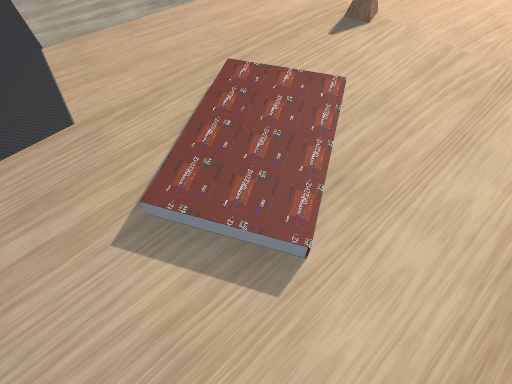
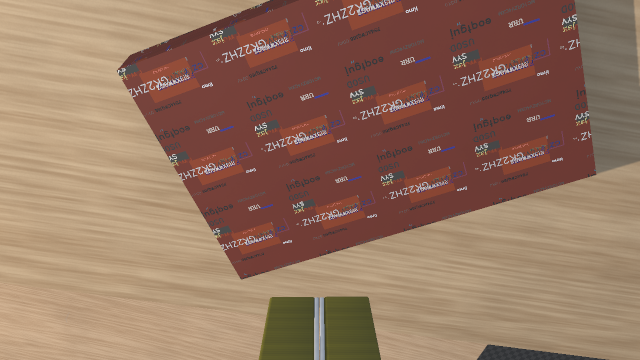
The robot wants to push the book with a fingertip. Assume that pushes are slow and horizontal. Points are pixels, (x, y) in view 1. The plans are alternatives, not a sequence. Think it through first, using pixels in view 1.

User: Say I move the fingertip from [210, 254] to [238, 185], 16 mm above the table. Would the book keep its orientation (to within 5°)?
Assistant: Center of mass: [259, 138]
The line of the push goes through the center of mass.
That leaves almost no lever to turn it.
Answer: Yes.

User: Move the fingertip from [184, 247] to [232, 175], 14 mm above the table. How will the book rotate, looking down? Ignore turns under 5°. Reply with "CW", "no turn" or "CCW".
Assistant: Center of mass: [259, 138]
Looking along the push, its line passes 1 mm left of the center of mass.
That leaves almost no lever to turn it.
Answer: no turn
